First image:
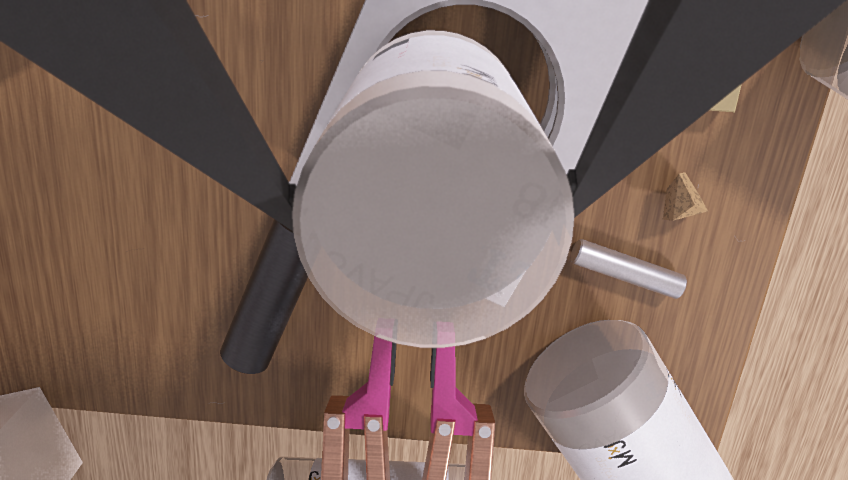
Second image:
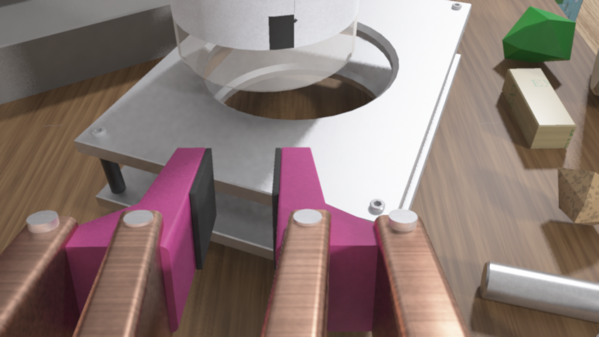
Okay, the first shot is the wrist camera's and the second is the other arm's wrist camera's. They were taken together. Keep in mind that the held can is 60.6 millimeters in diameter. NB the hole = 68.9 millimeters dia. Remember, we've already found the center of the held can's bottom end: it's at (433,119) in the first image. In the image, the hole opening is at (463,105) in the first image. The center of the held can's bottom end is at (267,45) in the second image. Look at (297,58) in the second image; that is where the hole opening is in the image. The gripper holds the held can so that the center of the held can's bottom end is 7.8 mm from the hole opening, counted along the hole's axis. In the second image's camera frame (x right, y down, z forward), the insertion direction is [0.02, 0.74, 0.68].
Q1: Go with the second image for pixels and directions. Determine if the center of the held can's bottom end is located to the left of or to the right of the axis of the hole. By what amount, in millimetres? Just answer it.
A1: 10.5 mm left

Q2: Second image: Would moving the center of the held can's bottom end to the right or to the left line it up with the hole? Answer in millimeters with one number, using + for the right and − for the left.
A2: 10.5

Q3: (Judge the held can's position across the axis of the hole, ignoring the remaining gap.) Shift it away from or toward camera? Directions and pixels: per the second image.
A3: Away

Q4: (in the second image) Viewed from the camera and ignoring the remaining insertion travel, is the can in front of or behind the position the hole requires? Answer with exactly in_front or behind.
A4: in_front

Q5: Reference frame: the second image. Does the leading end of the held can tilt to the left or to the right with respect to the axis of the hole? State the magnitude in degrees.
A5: 1 deg left
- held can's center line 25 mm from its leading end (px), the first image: (433,137)
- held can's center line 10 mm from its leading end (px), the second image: (266,18)
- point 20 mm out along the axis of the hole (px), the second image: (296,6)
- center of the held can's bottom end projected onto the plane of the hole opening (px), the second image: (268,65)
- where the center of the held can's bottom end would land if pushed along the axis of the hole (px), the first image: (433,114)

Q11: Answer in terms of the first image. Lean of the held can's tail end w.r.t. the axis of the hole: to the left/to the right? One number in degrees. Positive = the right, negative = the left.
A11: 1

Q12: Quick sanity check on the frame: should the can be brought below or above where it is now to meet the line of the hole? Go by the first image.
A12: Above

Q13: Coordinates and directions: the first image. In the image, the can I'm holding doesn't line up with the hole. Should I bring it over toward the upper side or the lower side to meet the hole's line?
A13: upper
